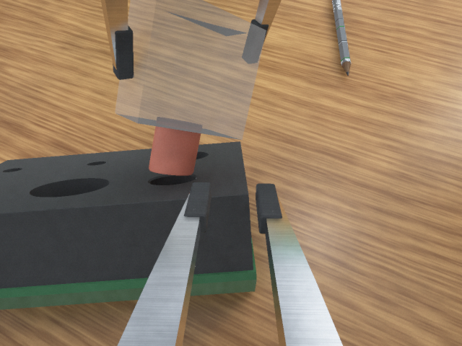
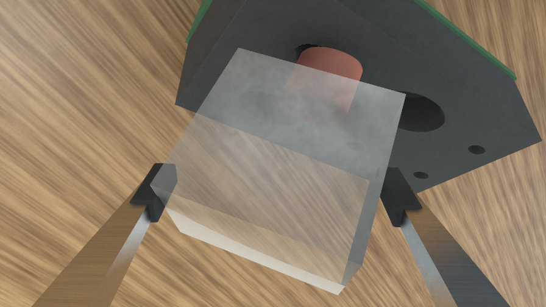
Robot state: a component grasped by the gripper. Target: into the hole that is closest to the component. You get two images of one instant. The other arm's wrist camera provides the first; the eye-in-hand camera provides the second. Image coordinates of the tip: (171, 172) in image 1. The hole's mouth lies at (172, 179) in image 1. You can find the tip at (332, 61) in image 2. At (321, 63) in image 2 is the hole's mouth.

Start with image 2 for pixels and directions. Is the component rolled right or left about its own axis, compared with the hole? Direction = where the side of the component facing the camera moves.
left

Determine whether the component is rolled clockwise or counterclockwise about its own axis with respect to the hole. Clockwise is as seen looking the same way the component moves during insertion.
counterclockwise

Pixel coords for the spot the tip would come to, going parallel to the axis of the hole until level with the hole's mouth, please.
(330, 47)

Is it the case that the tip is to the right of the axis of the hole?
yes

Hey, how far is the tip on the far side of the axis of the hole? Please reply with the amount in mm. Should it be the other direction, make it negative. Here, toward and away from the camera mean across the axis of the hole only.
-8

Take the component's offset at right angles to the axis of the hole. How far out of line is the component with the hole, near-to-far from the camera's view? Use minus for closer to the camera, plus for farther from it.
-8 mm

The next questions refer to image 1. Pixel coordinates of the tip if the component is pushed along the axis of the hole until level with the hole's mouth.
(173, 185)

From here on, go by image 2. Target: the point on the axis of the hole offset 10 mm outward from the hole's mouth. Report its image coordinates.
(322, 80)

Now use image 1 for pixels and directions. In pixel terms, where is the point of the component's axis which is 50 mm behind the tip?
(189, 74)

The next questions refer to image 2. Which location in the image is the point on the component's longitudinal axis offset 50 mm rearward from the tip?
(287, 164)
